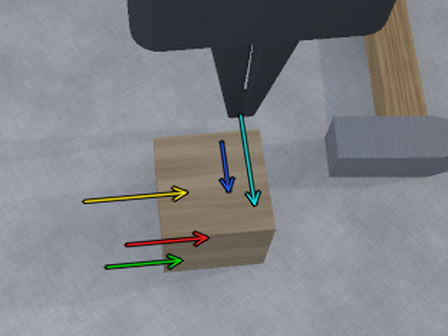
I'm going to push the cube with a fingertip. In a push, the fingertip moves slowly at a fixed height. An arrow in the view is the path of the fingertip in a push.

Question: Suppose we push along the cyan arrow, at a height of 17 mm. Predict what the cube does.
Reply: It slides, and turns clockwise by about 25° (seen from above).
